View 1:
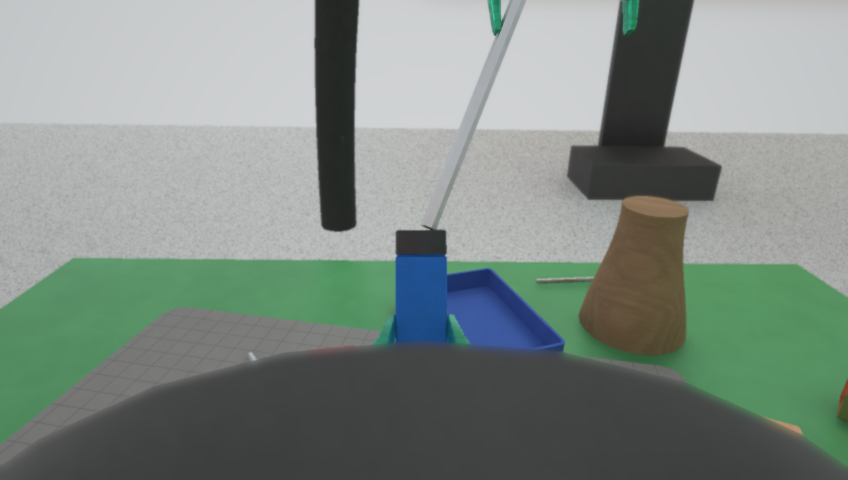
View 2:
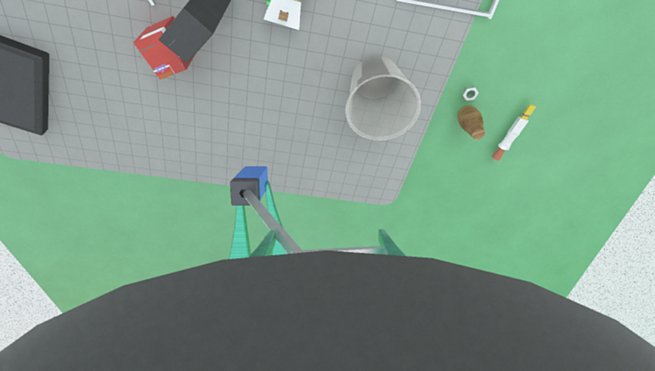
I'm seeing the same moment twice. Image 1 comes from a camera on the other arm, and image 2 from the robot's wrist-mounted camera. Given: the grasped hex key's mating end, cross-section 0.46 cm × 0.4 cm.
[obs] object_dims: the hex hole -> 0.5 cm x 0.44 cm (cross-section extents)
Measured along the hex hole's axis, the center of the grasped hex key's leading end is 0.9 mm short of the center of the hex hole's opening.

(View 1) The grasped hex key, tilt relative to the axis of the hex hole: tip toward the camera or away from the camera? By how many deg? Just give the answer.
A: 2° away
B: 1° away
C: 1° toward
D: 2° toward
D
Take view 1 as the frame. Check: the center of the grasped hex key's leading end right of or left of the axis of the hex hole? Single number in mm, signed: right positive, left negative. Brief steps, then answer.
Tip at (427,228), hex hole at (421,231)
Gap along the axis ≈ 0.9 mm
Pushed straight in, it lands at (427,231)
Its miss has a component of 6.8 px right
Scale that way ≈ 3.59 px/mm
Offset = 6.8 / 3.59 = 1.9 mm
=> 1.9
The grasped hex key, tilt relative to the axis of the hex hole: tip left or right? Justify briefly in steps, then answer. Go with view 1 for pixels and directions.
Tip at (427,228)
50 mm back along its center line: (491,67)
If it were straight, that would be at (427,54)
The difference has a component of 64.5 px right
At about 3.48 px/mm, that's 64.5 / 3.48 = 18.5 mm
Its rear end leans asin(18.5 / 50) = 22° that way, so its tip points left
=> Left
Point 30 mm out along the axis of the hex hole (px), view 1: (420,125)
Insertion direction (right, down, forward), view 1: [0.00, 1.00, -0.07]
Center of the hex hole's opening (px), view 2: (243,193)
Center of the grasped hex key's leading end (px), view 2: (247,193)
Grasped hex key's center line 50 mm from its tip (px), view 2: (272,224)
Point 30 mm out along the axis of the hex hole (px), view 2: (229,212)
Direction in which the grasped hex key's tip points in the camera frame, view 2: [-0.38, -0.19, 0.91]
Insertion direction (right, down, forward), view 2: [-0.01, -0.24, 0.97]
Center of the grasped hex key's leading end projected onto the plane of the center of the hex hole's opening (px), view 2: (247,193)
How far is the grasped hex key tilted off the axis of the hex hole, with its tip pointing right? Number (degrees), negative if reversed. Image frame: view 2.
-22
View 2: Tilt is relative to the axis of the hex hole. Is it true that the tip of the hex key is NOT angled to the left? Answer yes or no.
no
